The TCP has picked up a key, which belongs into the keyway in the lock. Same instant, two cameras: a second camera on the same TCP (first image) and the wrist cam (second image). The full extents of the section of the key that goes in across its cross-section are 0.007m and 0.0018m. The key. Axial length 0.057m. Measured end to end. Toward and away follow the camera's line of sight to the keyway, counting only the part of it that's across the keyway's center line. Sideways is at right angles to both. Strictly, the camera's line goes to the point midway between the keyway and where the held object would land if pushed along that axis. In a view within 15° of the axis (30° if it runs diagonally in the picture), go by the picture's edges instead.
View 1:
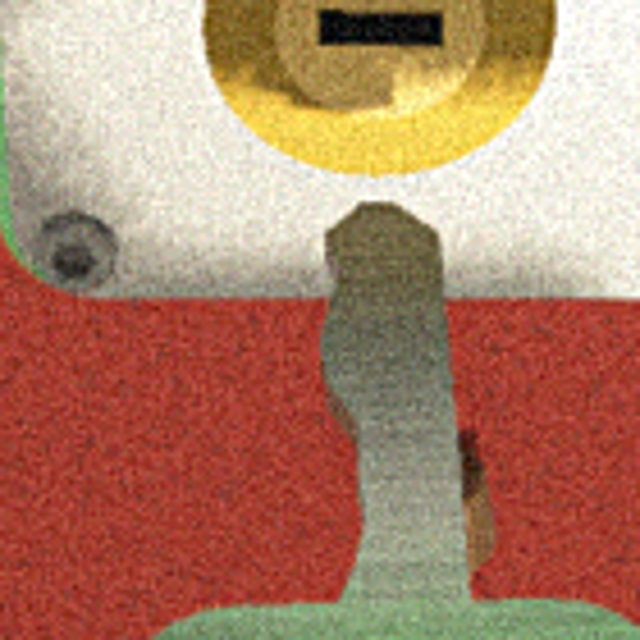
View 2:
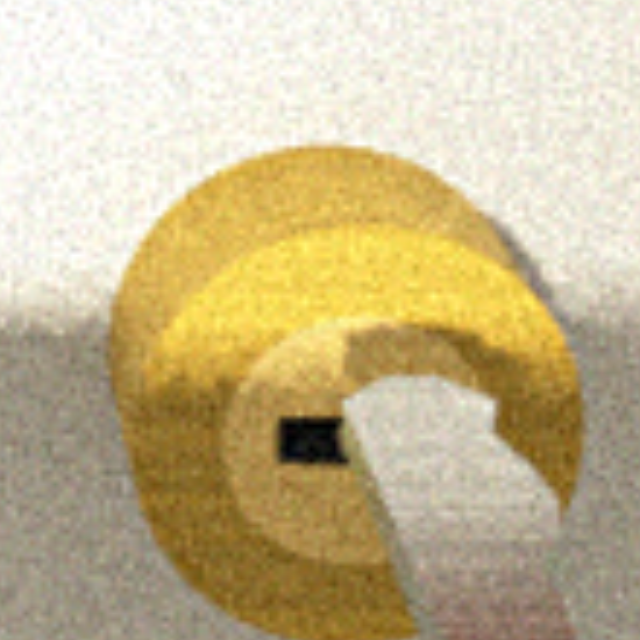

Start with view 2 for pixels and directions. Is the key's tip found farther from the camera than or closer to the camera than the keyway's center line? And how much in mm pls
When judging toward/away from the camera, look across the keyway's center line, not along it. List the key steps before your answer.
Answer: View 2: tip at [410, 395], keyway at [356, 441]
View 1: tip at [377, 214], keyway at [380, 28]
Let g be the gap along the axis, d the offset away from view 2's camera, and s the offset to the right in view 2
s ≈ 3.1 mm
In view 2 it looks -1.0 mm out along the axis: 0.41 g + 0.91 d - 0.02 s = -1.0
In view 1 it looks 10.9 mm out along the axis: 0.51 g - 0.8 d + 0.32 s = 10.9
Solving: g = 10.4 mm, d = -5.7 mm
So: 5.7 mm closer

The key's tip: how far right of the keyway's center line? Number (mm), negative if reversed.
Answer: 3.1

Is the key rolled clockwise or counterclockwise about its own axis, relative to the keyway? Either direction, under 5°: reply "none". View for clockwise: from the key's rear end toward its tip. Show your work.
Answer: Across its tip, its midline runs from [386, 395] to [433, 395]
Matched to the keyway, that would run from [386, 394] to [433, 395]
So it's rolled about 1° counterclockwise
So: none

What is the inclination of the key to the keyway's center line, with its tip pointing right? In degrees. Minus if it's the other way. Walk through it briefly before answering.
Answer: Tip at [410, 395]
20 mm back along its center line: [504, 591]
If it were straight, that would be at [504, 591]
The difference has a component of 0.0 px right
At about 26.65 px/mm, that's 0.0 / 26.65 = 0.0 mm
Its rear end leans asin(0.0 / 20) = 0° that way
So: 0
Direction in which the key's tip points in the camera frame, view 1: [-0.06, -0.44, 0.89]
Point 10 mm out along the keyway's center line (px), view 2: [392, 526]
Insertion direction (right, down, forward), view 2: [0.04, -0.30, 0.95]
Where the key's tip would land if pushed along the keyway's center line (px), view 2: [370, 313]
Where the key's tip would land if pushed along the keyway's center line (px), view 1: [373, 118]
